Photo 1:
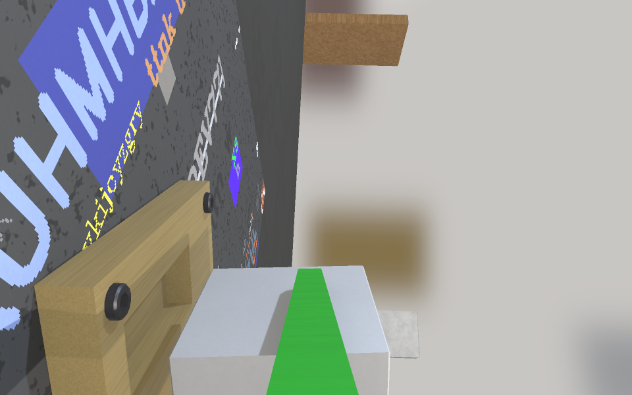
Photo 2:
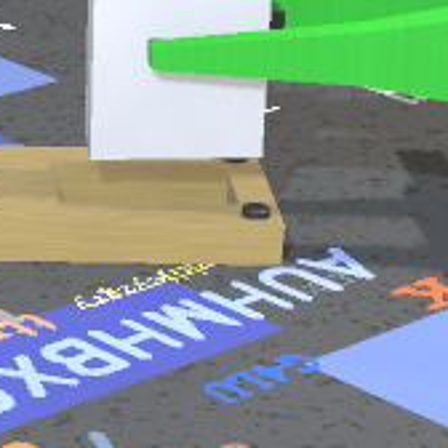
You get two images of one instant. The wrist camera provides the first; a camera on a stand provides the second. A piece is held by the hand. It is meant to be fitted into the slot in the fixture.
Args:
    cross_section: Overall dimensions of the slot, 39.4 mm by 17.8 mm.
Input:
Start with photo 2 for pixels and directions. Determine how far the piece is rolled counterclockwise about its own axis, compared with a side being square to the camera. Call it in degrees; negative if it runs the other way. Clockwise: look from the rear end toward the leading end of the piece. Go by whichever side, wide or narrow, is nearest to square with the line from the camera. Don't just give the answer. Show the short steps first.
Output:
Across its leading end, its midline runs from (87, 147) to (257, 144)
Square to the camera, that would run from (87, 143) to (258, 148)
So it's rolled about 7° counterclockwise
=> 7

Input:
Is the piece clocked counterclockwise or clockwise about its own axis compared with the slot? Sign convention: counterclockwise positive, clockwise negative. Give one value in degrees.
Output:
-1

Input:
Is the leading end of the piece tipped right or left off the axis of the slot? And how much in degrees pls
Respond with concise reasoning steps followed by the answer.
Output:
Leading end at (172, 146)
30 mm back along its center line: (177, 14)
If it were straight, that would be at (183, 12)
The difference has a component of 5.3 px left
At about 4.68 px/mm, that's 5.3 / 4.68 = 1.1 mm
Its rear end leans asin(1.1 / 30) = 2° that way, so its leading end points right
=> 2 degrees right

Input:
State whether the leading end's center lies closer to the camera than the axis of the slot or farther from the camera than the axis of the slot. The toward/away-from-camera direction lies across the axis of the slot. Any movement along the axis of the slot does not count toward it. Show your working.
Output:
Photo 2: leading end at (172, 146), slot at (145, 188)
Photo 1: leading end at (197, 337), slot at (165, 311)
Let g be the gap along the axis, d the offset away from photo 2's camera, and s the offset to the right in photo 2
s ≈ 5.3 mm
In photo 2 it looks 9.5 mm out along the axis: 0.94 g + 0.35 d = 9.5
In photo 1 it looks 5.2 mm across the axis (down is positive): 0.92 d + 0.39 s = 5.2
Solving: g = 8.8 mm, d = 3.4 mm
=> farther

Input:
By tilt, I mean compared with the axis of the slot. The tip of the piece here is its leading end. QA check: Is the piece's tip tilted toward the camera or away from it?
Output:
The tip is tilted 2° away from the camera.

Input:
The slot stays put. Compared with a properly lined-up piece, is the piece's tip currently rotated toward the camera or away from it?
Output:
The tip is rotated 2° away from the camera.
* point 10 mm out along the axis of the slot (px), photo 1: (208, 313)
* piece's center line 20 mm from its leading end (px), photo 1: (288, 335)
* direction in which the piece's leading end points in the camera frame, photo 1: [-1.00, 0.02, -0.02]
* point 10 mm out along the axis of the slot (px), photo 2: (148, 144)
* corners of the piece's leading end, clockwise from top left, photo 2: (84, 133), (252, 131), (262, 158), (90, 161)
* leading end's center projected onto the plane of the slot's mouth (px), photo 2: (169, 184)
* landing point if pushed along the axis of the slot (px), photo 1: (157, 336)

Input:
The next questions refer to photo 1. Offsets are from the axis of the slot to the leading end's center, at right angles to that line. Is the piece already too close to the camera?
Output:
Yes

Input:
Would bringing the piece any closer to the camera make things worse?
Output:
Yes
